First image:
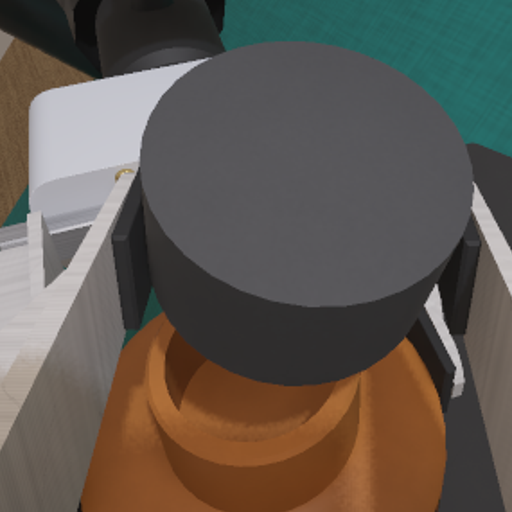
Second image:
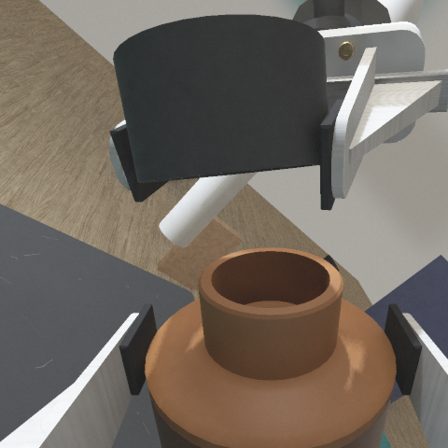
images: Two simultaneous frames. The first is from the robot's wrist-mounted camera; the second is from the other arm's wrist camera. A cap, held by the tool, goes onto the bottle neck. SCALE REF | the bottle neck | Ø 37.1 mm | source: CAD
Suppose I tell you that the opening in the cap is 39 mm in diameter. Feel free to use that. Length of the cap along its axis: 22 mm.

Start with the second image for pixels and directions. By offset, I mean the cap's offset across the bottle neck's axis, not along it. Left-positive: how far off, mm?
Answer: 7.7 mm

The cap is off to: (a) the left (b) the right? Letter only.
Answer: a

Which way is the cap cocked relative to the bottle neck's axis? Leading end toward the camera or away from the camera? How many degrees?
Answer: Toward, 13°

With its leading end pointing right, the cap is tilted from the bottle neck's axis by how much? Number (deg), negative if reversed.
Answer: 5

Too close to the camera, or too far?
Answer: Too far.
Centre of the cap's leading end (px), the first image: [290, 246]
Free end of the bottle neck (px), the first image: [252, 354]
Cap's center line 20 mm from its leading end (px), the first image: [307, 164]
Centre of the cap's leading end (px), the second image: [235, 173]
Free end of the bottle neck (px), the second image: [270, 275]
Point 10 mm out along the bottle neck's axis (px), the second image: [270, 239]
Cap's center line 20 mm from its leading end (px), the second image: [223, 73]
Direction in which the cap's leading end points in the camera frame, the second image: [0.10, 0.95, 0.29]
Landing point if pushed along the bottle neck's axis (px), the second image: [240, 273]
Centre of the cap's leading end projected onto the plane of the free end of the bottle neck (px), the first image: [297, 345]

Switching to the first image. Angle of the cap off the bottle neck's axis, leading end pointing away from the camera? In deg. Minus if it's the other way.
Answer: 11

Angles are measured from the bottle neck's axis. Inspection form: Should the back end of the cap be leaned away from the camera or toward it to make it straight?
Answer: The back end should be leaned 11° away from the camera.

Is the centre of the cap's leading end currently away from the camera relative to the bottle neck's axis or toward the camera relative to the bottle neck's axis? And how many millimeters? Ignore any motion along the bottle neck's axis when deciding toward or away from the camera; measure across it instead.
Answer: Away, 0.6 mm
